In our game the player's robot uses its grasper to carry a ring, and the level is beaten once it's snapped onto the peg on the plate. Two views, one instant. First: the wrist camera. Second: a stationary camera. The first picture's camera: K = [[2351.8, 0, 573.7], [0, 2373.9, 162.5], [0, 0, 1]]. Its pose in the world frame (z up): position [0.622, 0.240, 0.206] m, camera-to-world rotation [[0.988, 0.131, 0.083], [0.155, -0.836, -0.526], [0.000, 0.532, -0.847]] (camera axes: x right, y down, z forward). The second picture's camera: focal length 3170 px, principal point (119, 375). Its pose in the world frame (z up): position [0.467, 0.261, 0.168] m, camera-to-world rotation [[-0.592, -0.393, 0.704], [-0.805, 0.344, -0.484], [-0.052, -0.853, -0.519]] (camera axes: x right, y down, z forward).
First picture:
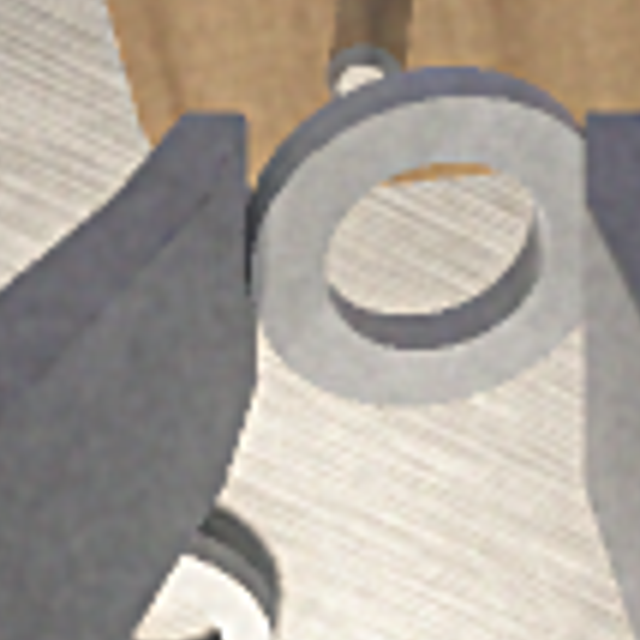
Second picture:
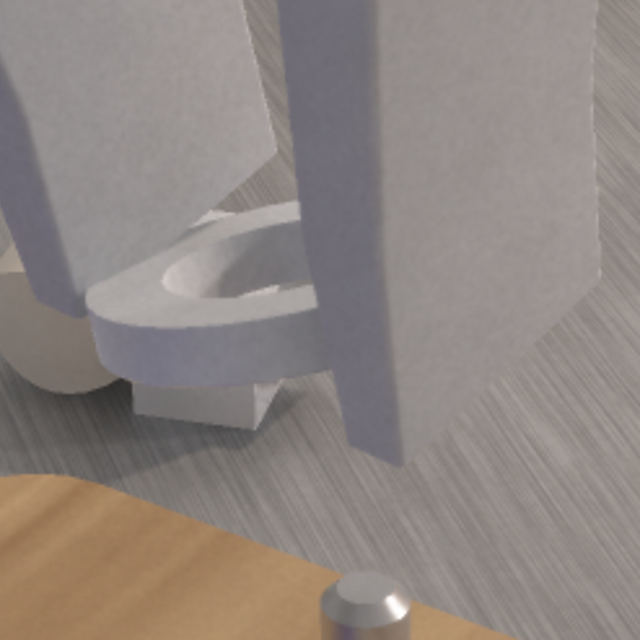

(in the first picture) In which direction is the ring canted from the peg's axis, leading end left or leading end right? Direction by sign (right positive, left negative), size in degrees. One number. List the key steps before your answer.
Leading end at (424, 224)
10 mm back along its center line: (454, 299)
If it were straight, that would be at (417, 297)
The difference has a component of 37.1 px right
At about 13.09 px/mm, that's 37.1 / 13.09 = 2.8 mm
Its tail end leans asin(2.8 / 10) = 16° that way, so its leading end points left
Answer: -16
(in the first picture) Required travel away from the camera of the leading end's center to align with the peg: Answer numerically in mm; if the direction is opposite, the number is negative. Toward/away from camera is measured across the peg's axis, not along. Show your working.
The first picture: leading end at (424, 224), peg at (363, 87)
The second picture: leading end at (294, 316), peg at (365, 587)
Let g be the gap along the axis, d the offset away from the first picture's camera, and s the offset to the right in the first picture
s ≈ 6.4 mm
In the first picture it looks 10.0 mm out along the axis: 0.51 g + 0.86 d - 0.03 s = 10.0
In the second picture it looks 20.1 mm out along the axis: 0.82 g + 0.37 d + 0.44 s = 20.1
Solving: g = 21.5 mm, d = -0.9 mm
Answer: 0.9
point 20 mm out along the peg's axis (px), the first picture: (345, 213)
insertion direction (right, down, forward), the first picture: [0.00, -0.53, 0.85]
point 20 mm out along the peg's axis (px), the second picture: (362, 363)
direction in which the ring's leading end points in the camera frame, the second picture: [0.22, 0.93, 0.30]
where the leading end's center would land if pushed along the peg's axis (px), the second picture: (301, 556)
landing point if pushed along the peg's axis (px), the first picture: (437, 86)
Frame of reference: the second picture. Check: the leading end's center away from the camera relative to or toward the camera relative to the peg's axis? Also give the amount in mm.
away, 4.2 mm
